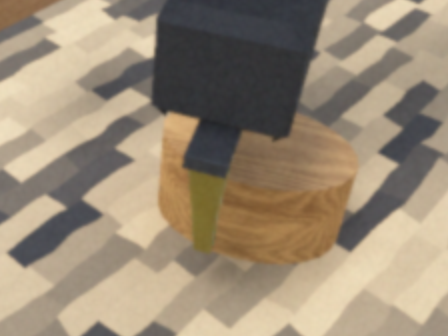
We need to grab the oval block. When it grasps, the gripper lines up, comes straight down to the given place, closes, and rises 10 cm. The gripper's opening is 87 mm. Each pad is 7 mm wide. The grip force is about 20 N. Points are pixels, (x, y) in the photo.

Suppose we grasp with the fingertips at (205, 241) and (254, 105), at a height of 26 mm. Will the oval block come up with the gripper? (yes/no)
yes
